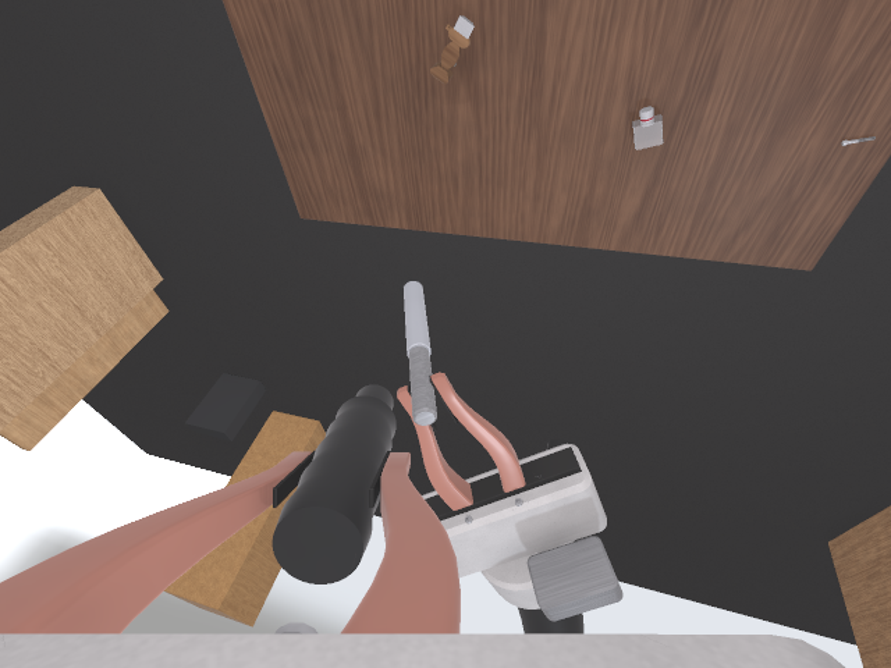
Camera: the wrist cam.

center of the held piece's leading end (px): x=374, y=402
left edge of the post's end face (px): x=415, y=419
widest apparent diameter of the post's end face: 19 px
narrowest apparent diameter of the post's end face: 14 px
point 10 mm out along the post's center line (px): x=426, y=434
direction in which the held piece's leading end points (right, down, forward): [-0.01, -0.23, 0.97]
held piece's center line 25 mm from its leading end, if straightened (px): x=372, y=446
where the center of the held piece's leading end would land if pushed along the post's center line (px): x=374, y=394
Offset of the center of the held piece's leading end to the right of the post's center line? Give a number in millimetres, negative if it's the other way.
-23
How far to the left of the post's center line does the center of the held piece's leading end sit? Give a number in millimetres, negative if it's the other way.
23
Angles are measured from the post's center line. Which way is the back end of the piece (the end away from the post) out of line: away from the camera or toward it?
Toward it
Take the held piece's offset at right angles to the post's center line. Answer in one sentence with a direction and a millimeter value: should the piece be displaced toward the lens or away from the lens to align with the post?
It should be displaced 17 mm away from the lens.
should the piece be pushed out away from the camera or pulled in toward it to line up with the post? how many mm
pushed out away from the camera, 17 mm
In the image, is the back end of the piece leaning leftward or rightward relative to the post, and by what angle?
Leftward, 6°
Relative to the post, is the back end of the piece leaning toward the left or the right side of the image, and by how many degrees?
Toward the left side, 6 degrees
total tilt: 21 degrees
